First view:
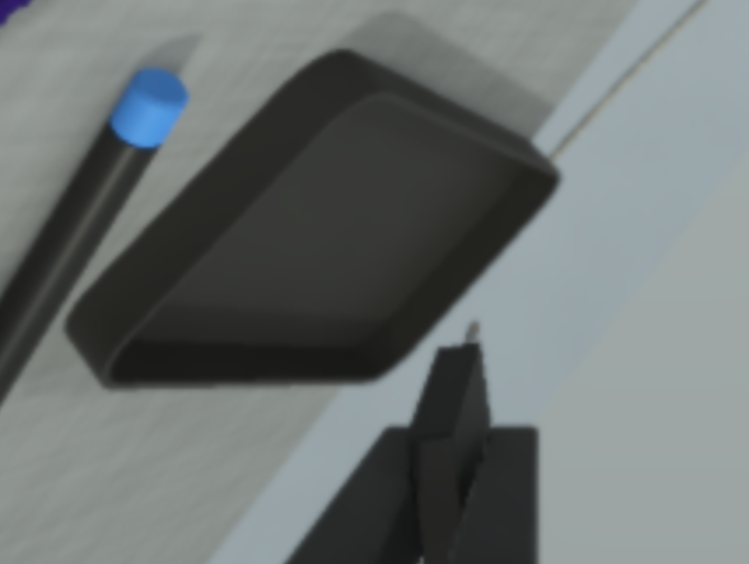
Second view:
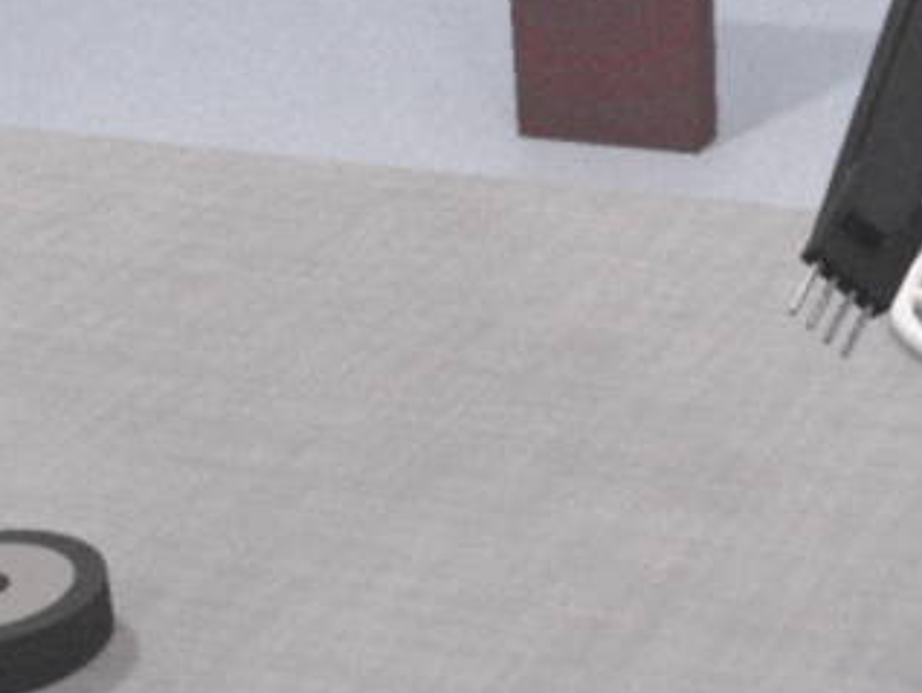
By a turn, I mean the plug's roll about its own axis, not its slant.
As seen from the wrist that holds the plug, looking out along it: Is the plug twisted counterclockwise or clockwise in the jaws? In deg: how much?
7.7° counterclockwise
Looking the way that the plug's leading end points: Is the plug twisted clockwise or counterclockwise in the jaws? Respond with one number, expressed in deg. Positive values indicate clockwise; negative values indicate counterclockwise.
-7.7
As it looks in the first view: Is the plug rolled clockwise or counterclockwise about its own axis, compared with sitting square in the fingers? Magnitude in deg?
7.7° counterclockwise
